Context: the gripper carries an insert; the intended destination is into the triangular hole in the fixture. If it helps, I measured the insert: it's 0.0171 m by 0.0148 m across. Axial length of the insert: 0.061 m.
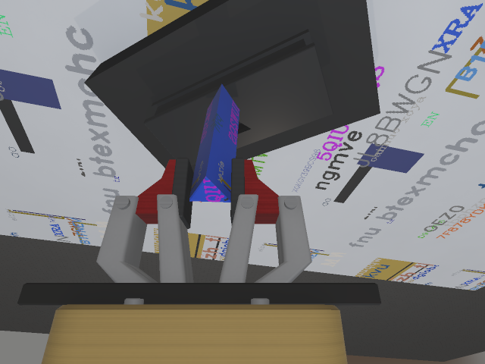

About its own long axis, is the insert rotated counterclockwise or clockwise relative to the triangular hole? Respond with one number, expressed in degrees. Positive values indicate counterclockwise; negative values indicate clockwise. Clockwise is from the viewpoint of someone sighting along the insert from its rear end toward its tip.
-26

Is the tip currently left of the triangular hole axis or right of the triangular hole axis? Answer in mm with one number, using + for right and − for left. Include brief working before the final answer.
Tip at (223, 100), triangular hole at (233, 127)
Gap along the axis ≈ 4.2 mm
Pushed straight in, it lands at (223, 96)
Its miss has a component of 12.4 px left
Scale that way ≈ 1.81 px/mm
Offset = 12.4 / 1.81 = 6.9 mm
=> -6.9

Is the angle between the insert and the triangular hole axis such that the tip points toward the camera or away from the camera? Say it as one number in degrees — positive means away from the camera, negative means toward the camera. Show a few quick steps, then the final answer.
Tip at (223, 100)
50 mm back along its center line: (211, 172)
If it were straight, that would be at (214, 168)
The difference has a component of 4.9 px away from the camera
At about 1.8 px/mm, that's 4.9 / 1.8 = 2.7 mm
Its rear end leans asin(2.7 / 50) = 3° that way, so its tip points toward the camera
=> -3

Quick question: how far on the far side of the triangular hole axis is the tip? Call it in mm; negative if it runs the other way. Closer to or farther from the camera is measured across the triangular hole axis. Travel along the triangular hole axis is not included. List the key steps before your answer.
Tip at (223, 100), triangular hole at (233, 127)
Gap along the axis ≈ 4.2 mm
Pushed straight in, it lands at (223, 96)
Its miss has a component of 29.7 px toward the camera
Scale that way ≈ 1.57 px/mm
Offset = 29.7 / 1.57 = 18.9 mm
=> -18.9

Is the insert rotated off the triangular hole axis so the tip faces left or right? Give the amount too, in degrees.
1 degree right

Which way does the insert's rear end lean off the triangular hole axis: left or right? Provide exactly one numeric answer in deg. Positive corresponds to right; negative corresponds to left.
-1

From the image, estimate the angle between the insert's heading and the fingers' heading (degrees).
15

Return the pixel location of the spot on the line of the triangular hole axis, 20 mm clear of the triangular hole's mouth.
(231, 150)

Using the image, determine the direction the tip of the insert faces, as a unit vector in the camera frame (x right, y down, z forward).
[0.04, -0.76, 0.64]

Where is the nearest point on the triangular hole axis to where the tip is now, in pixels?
(233, 132)

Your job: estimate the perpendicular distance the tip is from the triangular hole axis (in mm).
20.2
